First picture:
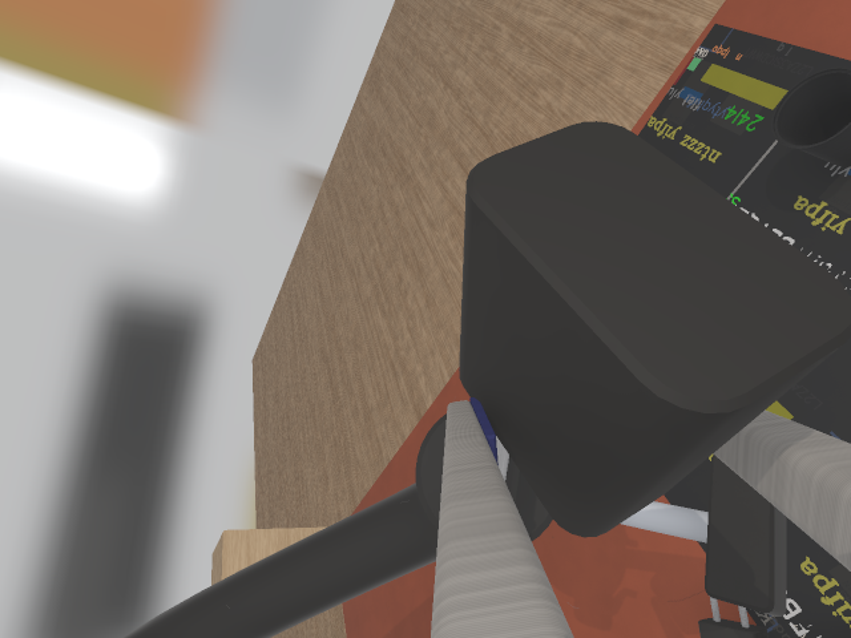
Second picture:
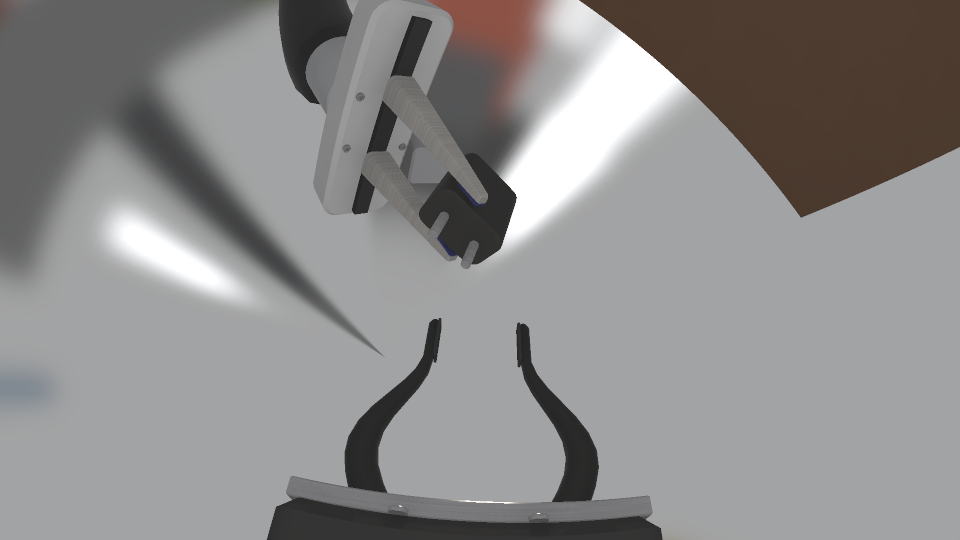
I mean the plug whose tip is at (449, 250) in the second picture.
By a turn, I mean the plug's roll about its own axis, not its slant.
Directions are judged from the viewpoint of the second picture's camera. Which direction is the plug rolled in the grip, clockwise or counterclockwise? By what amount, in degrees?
clockwise, 21 deg
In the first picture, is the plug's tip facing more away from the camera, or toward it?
away
